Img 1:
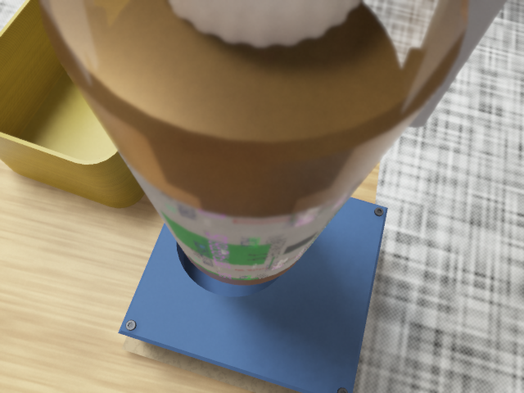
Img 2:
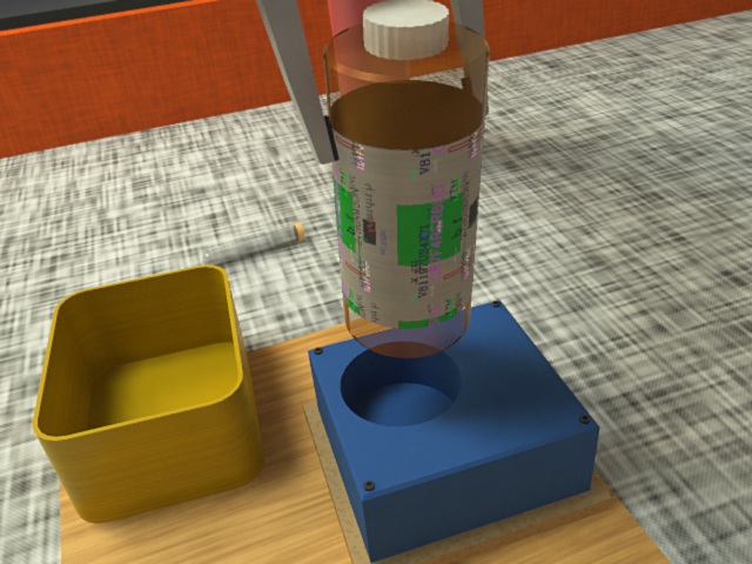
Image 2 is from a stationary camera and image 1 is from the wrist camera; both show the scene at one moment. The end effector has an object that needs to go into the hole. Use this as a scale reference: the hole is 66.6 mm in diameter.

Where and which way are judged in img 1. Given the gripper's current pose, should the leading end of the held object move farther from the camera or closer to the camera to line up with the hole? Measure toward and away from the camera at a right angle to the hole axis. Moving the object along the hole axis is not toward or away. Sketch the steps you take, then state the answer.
Img 1: bottom at [244, 216], hole at [235, 237]
Img 2: bottom at [407, 315], hole at [400, 380]
Let g be the gap along the axis, d the offset away from img 1's camera, and s the offset to the right in img 1
s ≈ 4.7 mm
In img 1 it looks 9.7 mm out along the axis: 0.3 g + 0.95 d - 0.03 s = 9.7
In img 2 it looks 32.4 mm out along the axis: 0.72 g + 0.58 d + 0.38 s = 32.4
Solving: g = 45.8 mm, d = -4.1 mm
Answer: farther
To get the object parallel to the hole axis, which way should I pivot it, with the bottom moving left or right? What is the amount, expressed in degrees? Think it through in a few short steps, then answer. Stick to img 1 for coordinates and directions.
Bottom at [244, 216]
50 mm back along its center line: [247, 177]
If it were straight, that would be at [246, 167]
The difference has a component of 0.5 px right
At about 2.84 px/mm, that's 0.5 / 2.84 = 0.2 mm
Its top leans asin(0.2 / 50) = 0° that way
Answer: 0 degrees
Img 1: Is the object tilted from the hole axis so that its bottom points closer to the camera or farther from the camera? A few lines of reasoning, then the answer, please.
Bottom at [244, 216]
50 mm back along its center line: [247, 177]
If it were straight, that would be at [246, 167]
The difference has a component of 9.9 px closer to the camera
At about 2.55 px/mm, that's 9.9 / 2.55 = 3.9 mm
Its top leans asin(3.9 / 50) = 4° that way, so its bottom points farther from the camera
Answer: farther
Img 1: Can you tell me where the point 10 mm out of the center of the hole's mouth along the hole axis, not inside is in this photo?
[235, 232]
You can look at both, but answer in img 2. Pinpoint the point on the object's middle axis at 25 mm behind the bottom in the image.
[406, 277]
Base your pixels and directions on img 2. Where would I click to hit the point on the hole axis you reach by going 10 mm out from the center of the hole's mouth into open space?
[399, 367]
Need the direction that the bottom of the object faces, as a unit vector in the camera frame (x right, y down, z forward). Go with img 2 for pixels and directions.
[0.03, 0.77, 0.63]
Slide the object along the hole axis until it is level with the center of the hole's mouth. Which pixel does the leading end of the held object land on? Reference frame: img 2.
[411, 380]
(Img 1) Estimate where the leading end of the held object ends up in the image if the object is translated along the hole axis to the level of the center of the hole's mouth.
[243, 244]
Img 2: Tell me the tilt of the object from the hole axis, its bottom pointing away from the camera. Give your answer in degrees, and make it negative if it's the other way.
4
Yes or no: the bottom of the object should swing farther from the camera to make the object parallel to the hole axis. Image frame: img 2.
no
